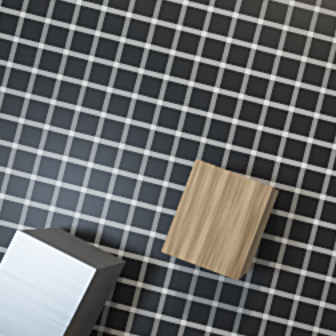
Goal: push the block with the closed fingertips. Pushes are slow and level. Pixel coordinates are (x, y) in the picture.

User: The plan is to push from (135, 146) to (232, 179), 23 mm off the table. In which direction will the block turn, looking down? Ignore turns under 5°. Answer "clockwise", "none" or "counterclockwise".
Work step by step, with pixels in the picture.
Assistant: In the picture, it goes mostly right.
The center of mass is at (224, 218). Projected to the push's height, it's at (220, 219).
The push's line passes above the center of mass.
Pushing right, above the center of mass, turns it clockwise.
Answer: clockwise
